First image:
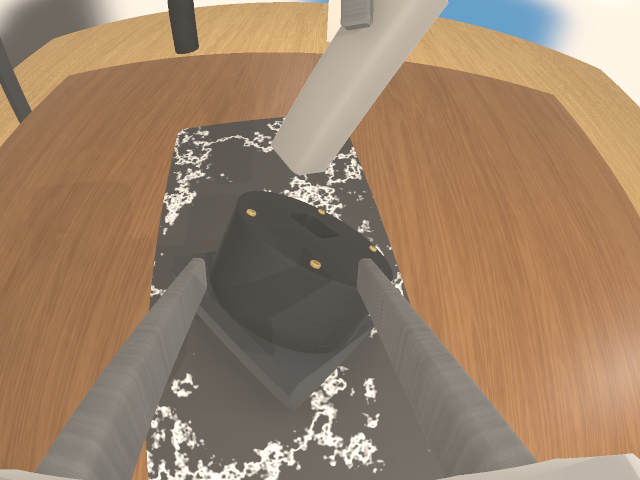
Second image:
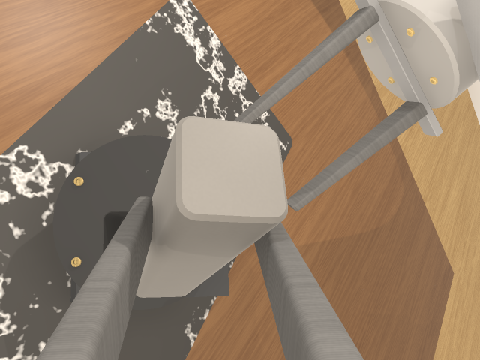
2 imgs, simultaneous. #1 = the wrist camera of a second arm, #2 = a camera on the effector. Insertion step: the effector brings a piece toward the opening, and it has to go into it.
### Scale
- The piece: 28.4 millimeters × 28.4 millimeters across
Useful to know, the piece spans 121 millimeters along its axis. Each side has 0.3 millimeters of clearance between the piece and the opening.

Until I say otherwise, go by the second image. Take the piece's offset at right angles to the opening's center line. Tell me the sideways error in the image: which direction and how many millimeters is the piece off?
Right, 25.1 mm
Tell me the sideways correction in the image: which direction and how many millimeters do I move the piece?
Left, 25.1 mm
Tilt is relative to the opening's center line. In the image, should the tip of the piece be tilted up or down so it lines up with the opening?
up
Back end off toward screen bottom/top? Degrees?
Toward screen top, 16°
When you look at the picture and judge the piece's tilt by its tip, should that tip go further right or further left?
The tip should go further right.
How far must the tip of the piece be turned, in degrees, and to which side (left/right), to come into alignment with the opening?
13 degrees, right
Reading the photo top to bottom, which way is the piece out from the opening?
Toward the bottom
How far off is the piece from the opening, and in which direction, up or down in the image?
17.7 mm down
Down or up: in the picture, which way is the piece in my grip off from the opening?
down
